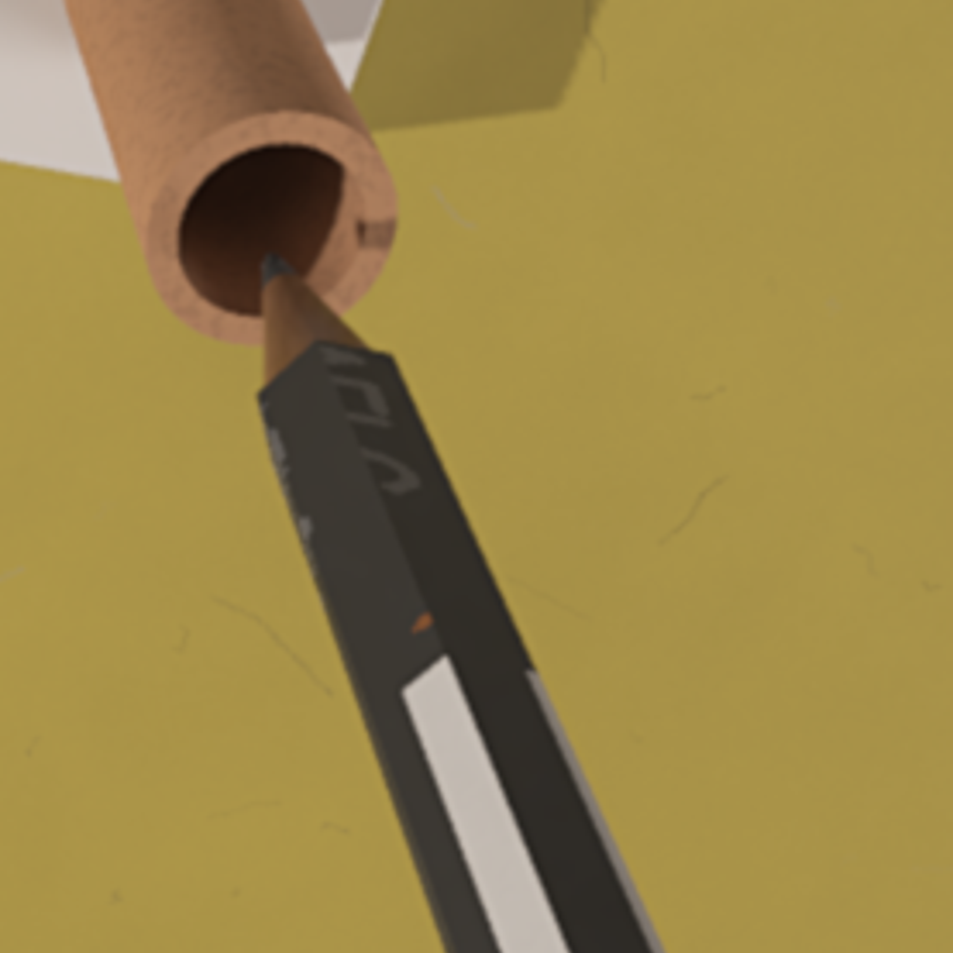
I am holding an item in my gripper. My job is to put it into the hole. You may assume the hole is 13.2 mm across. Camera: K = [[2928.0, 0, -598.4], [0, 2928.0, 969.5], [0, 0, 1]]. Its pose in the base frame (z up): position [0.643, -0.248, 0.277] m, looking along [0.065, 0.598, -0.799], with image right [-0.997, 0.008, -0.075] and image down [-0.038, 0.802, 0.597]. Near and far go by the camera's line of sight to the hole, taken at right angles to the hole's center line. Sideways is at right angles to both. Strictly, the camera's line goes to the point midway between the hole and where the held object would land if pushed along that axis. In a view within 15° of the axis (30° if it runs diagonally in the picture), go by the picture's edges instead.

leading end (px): (271, 258)
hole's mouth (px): (271, 231)
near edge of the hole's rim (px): (238, 152)
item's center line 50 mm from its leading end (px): (410, 606)
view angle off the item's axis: 25°
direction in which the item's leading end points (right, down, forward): [0.08, -0.60, 0.80]
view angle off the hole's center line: 25°
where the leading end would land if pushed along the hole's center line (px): (267, 250)
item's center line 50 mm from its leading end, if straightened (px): (411, 606)
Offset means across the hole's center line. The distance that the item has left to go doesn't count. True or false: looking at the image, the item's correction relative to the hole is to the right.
True
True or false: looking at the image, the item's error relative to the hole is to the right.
False
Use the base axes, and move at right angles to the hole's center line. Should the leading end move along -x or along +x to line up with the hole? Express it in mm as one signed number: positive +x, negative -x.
0.0
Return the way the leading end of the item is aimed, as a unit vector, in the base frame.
[0.00, 0.00, -1.00]
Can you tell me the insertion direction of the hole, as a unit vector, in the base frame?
[0.00, 0.00, -1.00]
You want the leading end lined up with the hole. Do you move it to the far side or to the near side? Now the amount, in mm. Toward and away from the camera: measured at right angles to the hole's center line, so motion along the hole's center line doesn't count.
near side, 1.2 mm
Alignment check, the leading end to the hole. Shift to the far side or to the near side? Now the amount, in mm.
near side, 1.2 mm
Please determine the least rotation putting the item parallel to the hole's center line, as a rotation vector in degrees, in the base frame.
[0, 0, 0]
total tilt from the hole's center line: 0°
